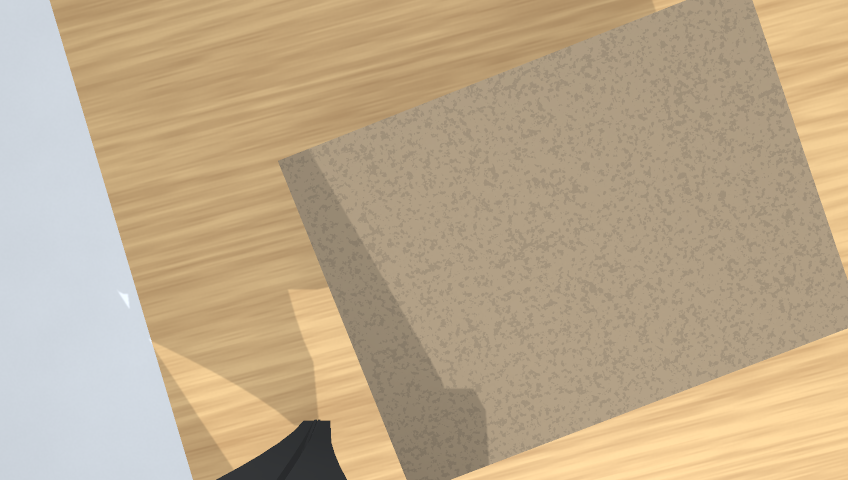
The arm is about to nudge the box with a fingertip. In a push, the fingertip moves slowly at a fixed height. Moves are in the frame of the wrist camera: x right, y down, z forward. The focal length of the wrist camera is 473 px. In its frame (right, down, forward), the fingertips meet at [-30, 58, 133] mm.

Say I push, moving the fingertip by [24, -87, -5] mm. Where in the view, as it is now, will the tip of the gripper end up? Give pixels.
[403, 135]

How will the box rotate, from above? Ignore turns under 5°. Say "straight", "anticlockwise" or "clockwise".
clockwise

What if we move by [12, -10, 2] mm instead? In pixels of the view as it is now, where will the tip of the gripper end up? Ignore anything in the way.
[361, 407]
